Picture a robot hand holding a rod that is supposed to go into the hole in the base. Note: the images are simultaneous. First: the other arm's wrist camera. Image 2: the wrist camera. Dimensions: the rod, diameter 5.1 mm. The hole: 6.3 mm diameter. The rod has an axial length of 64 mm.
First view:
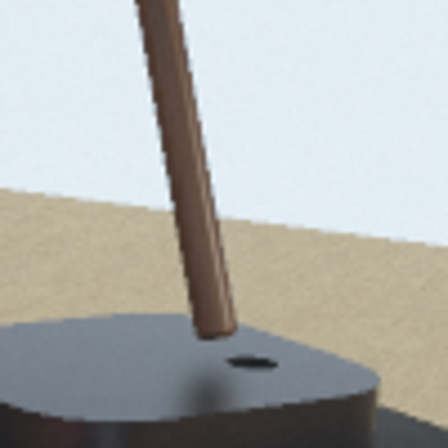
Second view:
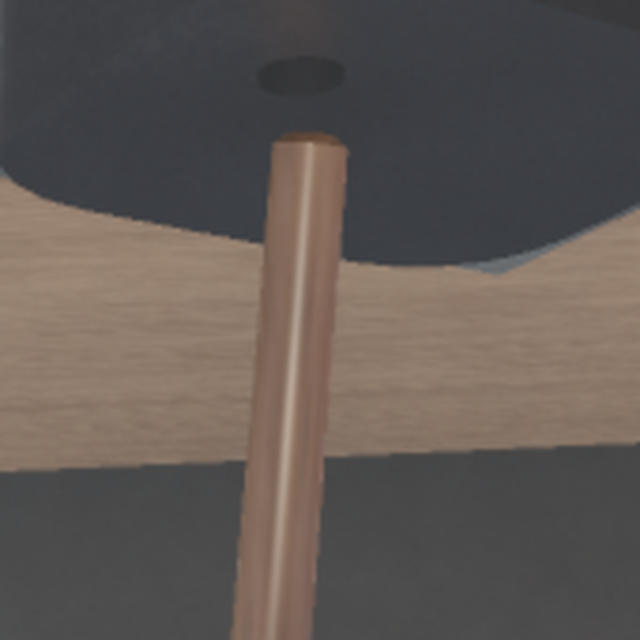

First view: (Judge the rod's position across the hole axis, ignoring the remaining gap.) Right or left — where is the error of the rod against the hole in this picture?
Left

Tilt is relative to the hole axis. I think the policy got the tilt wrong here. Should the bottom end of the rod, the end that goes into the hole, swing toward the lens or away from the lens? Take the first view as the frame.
away

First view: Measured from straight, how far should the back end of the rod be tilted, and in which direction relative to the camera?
12°, toward the camera

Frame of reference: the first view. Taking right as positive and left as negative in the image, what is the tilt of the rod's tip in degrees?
15°

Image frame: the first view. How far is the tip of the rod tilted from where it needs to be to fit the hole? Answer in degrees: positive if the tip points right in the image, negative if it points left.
+15°
